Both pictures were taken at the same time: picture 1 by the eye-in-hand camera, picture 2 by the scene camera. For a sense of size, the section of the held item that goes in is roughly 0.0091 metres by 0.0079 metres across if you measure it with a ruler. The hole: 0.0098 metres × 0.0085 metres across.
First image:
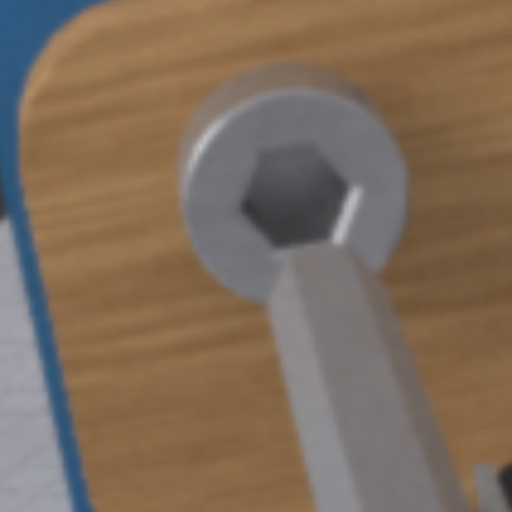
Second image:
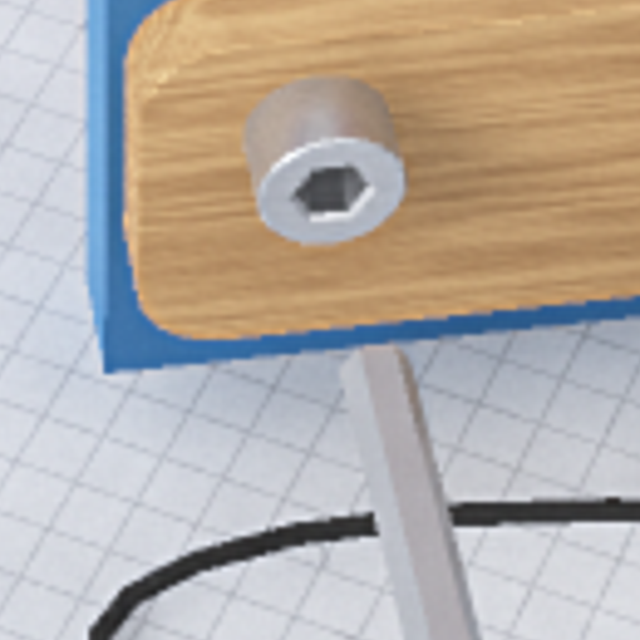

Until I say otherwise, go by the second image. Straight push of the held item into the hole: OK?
Yes. It's lined up and straight, so slide it straight in.
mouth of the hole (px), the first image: (296, 200)
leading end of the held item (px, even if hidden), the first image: (325, 293)
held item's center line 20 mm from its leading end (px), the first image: (349, 371)
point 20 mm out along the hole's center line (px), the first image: (315, 261)
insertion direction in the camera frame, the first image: [0.02, -0.32, 0.95]
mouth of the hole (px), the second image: (332, 194)
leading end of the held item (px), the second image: (374, 362)
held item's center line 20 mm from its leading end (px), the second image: (404, 485)
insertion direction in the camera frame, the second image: [-0.14, -0.73, 0.67]
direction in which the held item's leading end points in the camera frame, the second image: [-0.14, -0.73, 0.67]
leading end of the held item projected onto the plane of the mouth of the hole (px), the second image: (332, 194)
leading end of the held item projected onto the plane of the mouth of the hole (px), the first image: (296, 201)
